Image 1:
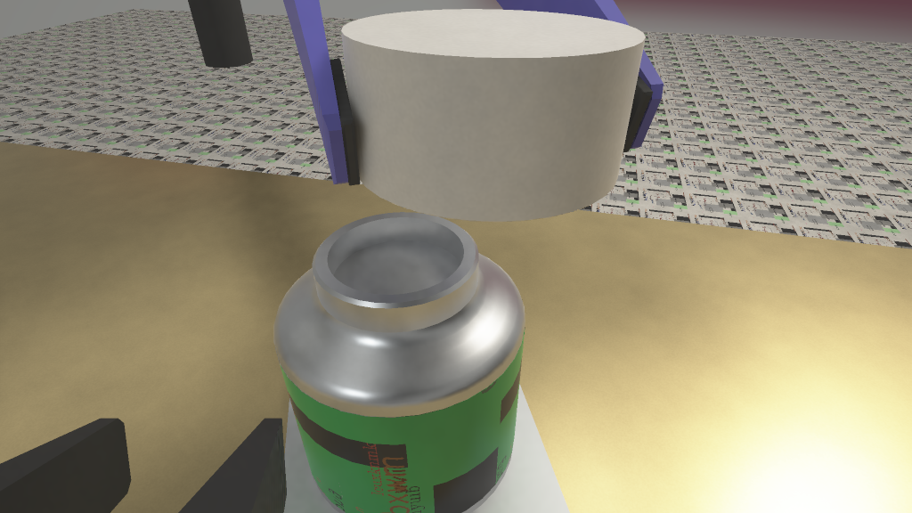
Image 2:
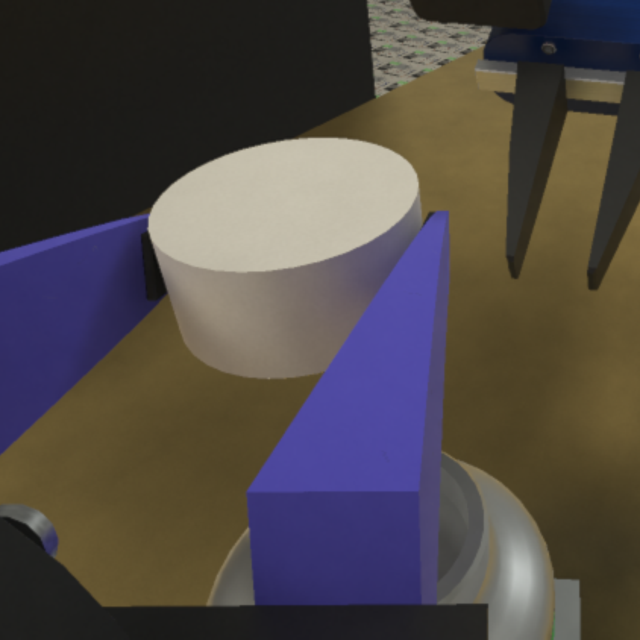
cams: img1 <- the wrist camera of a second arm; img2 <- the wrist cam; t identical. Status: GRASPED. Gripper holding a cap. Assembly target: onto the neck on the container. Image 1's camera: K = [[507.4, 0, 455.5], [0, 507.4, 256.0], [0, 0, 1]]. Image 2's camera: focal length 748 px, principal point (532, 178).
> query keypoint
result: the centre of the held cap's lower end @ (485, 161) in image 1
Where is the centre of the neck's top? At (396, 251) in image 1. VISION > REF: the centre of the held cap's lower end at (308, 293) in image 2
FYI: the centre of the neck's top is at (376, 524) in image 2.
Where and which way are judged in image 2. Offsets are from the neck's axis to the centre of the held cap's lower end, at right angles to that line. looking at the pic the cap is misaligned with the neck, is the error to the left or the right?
to the left
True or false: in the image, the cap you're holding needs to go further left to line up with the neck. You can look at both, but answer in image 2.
False
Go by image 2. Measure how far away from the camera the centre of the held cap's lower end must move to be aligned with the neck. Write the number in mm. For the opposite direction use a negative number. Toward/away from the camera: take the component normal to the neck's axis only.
-33
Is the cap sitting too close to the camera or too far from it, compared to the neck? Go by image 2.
Too far
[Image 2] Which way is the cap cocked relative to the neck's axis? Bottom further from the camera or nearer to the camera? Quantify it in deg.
2° further
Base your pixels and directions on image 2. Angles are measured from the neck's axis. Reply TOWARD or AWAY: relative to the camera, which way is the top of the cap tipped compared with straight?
TOWARD
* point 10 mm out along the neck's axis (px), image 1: (393, 222)
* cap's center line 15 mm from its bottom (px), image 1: (488, 88)
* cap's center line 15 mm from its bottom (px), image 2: (297, 238)
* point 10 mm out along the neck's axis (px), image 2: (372, 491)
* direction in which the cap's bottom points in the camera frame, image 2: [0.01, 0.87, 0.49]
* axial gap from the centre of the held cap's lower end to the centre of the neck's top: 40 mm
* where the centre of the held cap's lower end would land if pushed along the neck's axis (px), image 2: (327, 422)
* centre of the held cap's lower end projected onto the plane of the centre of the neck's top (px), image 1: (481, 304)
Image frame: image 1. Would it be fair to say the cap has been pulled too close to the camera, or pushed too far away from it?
pulled
